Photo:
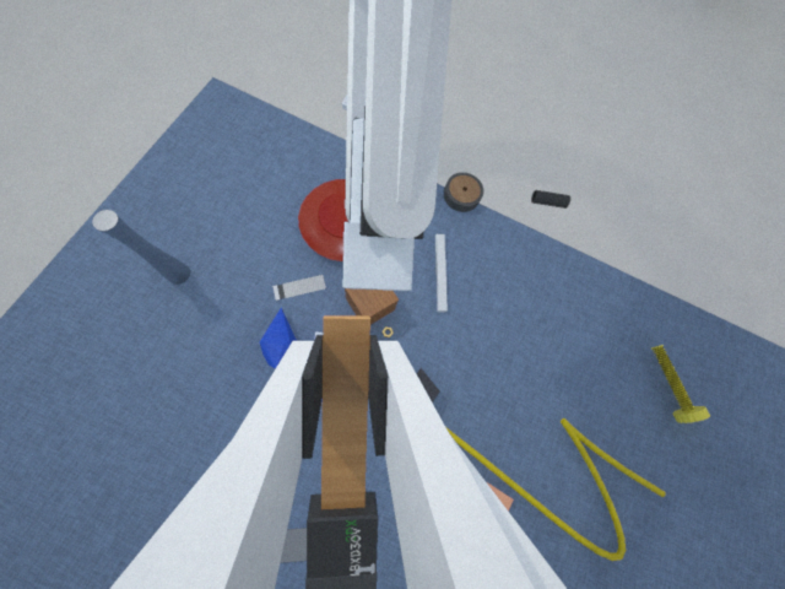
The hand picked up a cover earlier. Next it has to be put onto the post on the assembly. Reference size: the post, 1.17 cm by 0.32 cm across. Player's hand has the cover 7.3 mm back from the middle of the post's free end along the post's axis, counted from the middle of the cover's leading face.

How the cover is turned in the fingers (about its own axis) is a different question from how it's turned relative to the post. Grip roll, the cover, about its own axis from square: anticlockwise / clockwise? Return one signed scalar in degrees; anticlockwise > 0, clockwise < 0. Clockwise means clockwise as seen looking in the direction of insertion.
-17
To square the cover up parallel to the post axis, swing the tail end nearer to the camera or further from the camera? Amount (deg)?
nearer, 1 deg
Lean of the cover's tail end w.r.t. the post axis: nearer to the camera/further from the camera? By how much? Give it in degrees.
further, 1 deg
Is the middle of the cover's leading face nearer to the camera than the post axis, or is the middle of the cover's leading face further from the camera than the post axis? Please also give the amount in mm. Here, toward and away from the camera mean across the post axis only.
further, 4 mm
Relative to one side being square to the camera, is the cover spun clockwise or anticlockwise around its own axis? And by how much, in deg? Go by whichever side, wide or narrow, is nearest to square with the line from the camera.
anticlockwise, 1 deg
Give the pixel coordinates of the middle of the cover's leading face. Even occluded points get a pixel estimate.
[377, 287]
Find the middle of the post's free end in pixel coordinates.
[346, 317]
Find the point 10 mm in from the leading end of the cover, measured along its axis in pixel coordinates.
[378, 249]
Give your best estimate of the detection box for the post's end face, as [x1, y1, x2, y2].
[323, 315, 370, 319]
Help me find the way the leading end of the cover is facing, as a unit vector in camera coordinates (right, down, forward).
[-0.05, 0.99, 0.14]
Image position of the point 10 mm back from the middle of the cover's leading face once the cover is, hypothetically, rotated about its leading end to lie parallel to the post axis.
[378, 249]
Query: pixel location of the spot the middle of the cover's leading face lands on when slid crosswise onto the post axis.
[347, 289]
